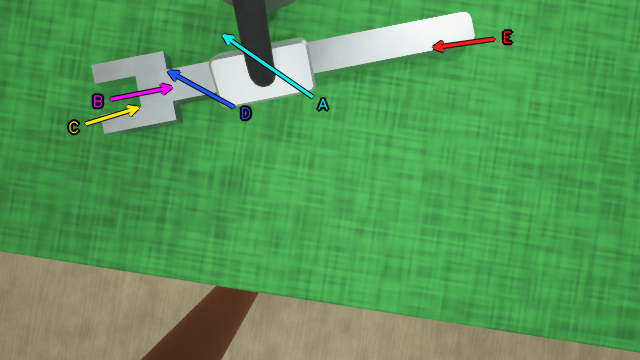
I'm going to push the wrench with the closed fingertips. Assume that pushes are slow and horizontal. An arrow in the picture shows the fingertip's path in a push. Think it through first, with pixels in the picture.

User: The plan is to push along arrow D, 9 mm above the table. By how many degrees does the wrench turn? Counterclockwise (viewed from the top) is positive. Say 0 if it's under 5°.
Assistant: Center of mass: (269, 69)
Path: (233, 106) to (169, 72)
Looking along the push, its line passes 40 mm left of the center of mass.
Pushing on the left turns it clockwise.
Answer: -9
